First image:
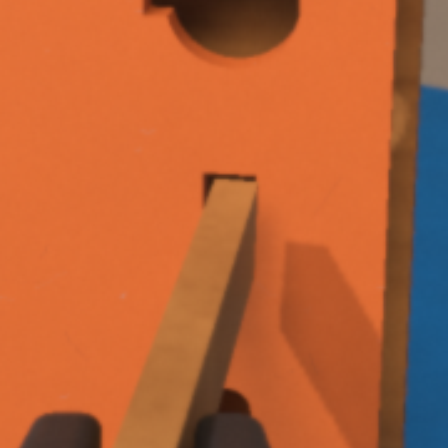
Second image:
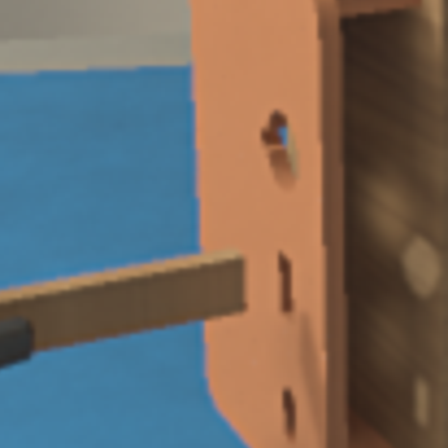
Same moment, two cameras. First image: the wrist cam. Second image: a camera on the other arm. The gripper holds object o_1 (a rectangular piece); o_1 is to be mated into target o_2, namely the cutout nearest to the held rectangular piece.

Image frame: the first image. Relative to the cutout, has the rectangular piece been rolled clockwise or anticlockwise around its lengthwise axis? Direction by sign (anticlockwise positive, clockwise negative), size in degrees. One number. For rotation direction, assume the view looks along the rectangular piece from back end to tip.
-1
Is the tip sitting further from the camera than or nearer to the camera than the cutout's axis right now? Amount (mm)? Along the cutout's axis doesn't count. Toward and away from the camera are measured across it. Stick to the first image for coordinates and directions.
Nearer, 3.4 mm
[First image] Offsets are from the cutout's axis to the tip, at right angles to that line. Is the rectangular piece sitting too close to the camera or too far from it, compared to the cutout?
Too close
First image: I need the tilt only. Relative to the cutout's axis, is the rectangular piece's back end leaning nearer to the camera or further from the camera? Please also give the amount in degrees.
Further, 1°
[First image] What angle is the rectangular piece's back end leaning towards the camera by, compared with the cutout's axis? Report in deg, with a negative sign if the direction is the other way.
-1
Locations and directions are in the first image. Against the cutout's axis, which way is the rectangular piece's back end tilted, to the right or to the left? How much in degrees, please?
0°
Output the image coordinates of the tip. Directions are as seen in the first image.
(235, 226)
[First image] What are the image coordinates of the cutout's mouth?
(228, 226)
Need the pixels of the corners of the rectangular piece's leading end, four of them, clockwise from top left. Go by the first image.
(215, 177), (258, 180), (254, 275), (212, 271)
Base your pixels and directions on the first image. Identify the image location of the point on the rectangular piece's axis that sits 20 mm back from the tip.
(198, 340)
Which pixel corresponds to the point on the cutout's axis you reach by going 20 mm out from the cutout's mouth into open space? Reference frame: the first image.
(192, 329)
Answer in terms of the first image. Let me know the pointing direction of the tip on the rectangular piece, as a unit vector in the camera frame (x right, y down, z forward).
[0.11, -0.25, 0.96]
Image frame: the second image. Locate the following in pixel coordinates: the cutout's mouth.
(285, 287)
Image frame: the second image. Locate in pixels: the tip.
(242, 279)
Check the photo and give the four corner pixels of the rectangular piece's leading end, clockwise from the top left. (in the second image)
(236, 247), (245, 256), (247, 312), (238, 302)
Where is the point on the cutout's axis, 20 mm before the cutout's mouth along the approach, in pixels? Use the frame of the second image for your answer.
(153, 310)
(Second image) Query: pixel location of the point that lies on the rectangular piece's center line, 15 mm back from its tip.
(141, 298)
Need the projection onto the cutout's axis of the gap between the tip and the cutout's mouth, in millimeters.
7.2 mm
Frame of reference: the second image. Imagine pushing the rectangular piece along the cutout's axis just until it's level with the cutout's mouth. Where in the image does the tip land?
(289, 271)
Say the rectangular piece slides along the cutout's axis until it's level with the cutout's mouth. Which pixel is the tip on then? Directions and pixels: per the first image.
(246, 194)
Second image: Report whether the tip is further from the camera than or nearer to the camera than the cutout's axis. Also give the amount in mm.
Nearer, 2.6 mm
